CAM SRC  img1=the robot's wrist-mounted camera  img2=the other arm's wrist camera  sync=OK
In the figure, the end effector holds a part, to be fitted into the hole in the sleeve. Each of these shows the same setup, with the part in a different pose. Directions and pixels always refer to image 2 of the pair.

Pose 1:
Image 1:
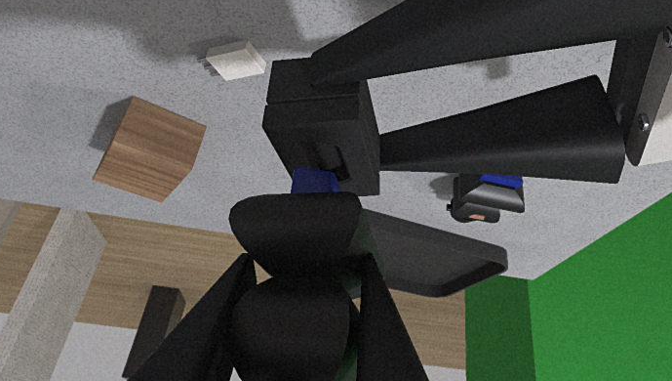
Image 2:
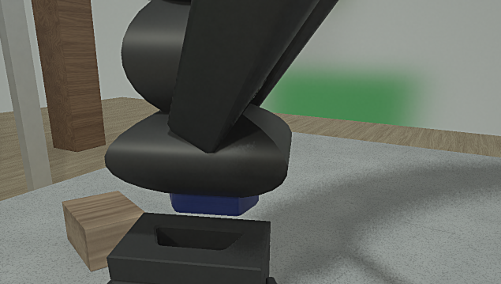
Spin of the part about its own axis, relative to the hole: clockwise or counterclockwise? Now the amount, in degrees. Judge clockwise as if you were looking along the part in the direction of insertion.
0°

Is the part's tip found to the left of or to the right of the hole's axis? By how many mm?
right, 5 mm

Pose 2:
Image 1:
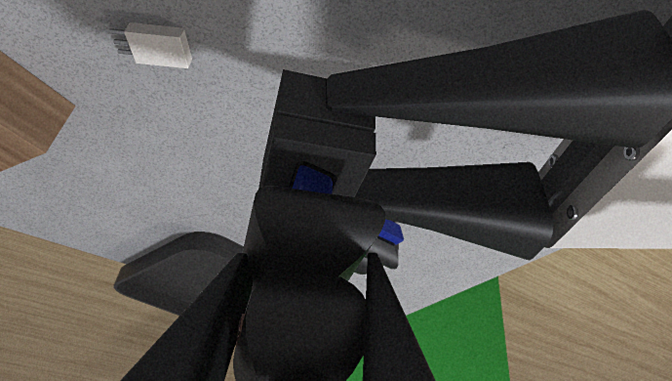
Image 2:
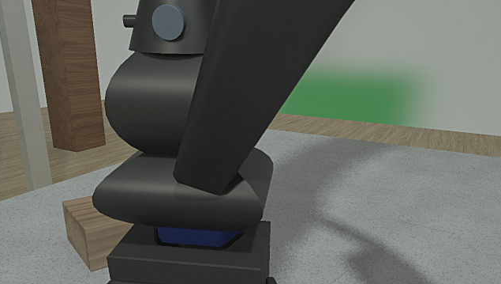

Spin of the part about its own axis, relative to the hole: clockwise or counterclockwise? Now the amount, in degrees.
0°

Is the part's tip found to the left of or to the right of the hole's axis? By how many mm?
0 mm

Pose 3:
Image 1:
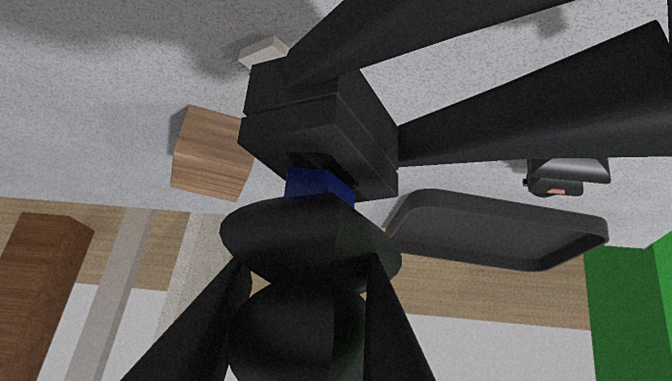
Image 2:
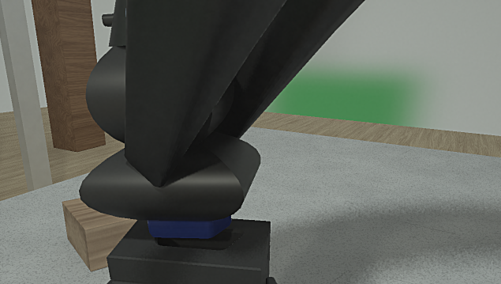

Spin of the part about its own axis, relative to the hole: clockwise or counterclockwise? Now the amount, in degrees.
clockwise, 1°

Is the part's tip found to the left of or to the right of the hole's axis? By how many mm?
left, 2 mm

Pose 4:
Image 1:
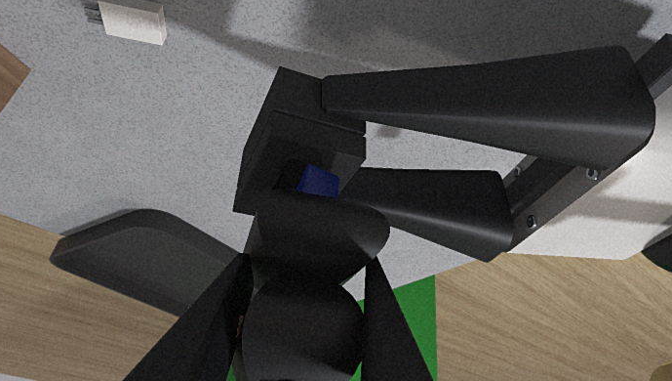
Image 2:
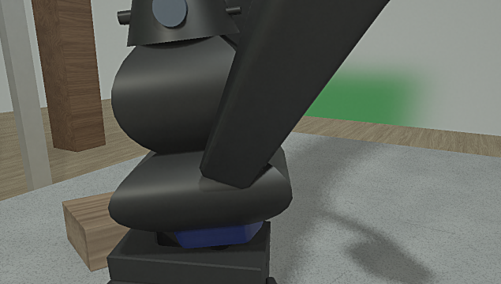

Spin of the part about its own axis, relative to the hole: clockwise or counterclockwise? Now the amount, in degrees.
counterclockwise, 7°

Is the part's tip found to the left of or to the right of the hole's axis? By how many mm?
right, 6 mm

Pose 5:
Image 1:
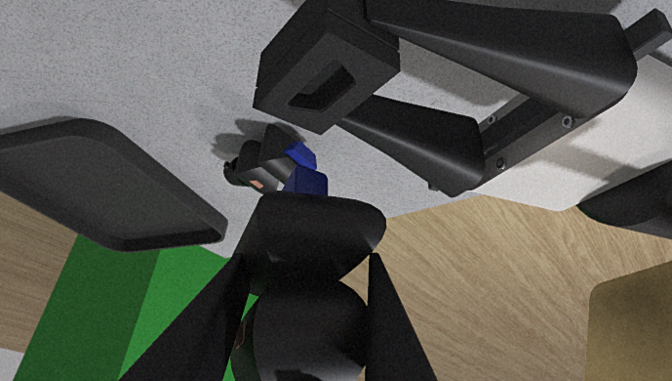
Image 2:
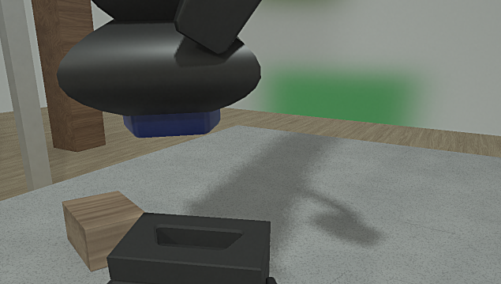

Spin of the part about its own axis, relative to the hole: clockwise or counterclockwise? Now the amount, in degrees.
counterclockwise, 16°

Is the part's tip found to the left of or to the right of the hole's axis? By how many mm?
left, 4 mm
